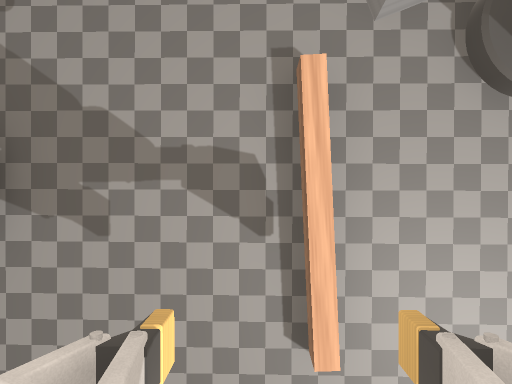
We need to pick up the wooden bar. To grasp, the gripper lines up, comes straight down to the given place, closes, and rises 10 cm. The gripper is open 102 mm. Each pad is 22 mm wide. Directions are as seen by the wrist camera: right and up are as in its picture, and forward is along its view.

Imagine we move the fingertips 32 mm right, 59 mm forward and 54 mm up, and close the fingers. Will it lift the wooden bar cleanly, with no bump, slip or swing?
No

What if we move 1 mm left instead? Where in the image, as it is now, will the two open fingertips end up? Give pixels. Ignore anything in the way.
(171, 336) and (395, 337)

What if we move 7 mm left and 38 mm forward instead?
(179, 306) and (356, 307)
